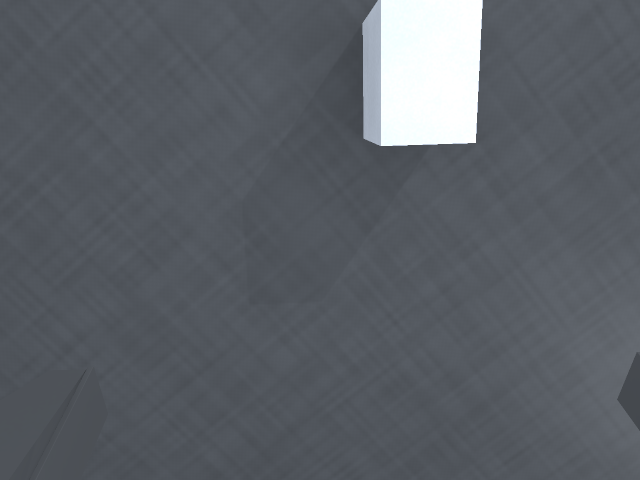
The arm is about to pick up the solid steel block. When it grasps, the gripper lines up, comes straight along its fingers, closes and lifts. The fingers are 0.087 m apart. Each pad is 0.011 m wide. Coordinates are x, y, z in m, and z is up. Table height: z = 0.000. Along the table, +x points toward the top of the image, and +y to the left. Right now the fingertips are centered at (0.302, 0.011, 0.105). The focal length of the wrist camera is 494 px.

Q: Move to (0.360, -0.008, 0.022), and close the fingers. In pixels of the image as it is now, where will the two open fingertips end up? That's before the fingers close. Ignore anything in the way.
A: (253, 62) and (541, 60)

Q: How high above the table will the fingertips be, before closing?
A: 0.022 m

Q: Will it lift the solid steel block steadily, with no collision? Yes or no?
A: Yes

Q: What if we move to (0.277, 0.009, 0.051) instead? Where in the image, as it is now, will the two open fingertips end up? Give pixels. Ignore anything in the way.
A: (195, 363) and (501, 356)
